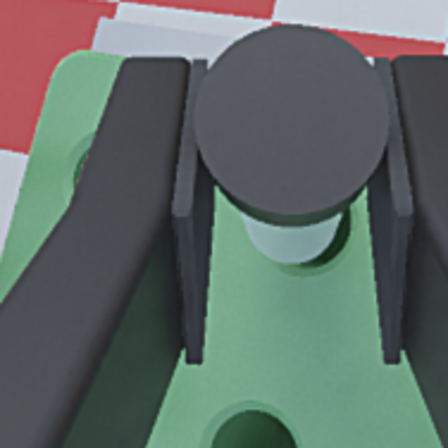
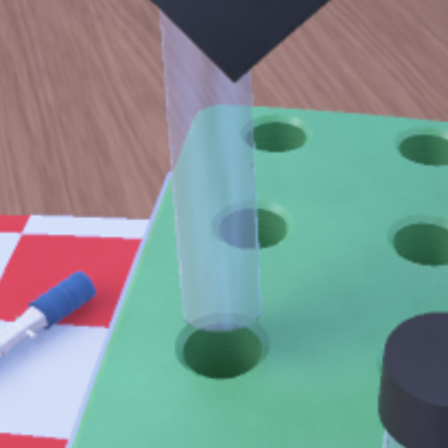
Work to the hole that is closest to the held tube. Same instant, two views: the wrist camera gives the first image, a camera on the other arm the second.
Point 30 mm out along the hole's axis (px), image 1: [247, 198]
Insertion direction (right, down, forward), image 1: [0.34, 0.27, 0.90]
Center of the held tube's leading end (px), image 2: [222, 317]
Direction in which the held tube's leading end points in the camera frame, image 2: [0.04, 0.84, 0.53]
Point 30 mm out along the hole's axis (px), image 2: [215, 238]

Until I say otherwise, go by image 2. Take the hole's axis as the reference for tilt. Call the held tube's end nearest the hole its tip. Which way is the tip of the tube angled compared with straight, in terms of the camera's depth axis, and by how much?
Toward the camera, 19°

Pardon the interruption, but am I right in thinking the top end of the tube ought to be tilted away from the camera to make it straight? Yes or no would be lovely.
No
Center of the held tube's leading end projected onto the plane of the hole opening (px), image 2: [224, 344]
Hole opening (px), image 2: [222, 344]
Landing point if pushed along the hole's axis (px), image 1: [305, 222]
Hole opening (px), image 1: [304, 220]
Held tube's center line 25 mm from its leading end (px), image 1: [291, 198]

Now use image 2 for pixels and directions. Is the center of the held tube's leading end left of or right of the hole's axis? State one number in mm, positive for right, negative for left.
0.4

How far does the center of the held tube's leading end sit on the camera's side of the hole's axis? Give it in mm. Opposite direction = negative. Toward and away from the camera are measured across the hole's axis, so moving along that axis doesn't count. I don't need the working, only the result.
-0.1
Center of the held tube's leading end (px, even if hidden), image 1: [291, 217]
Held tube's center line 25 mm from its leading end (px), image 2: [215, 206]
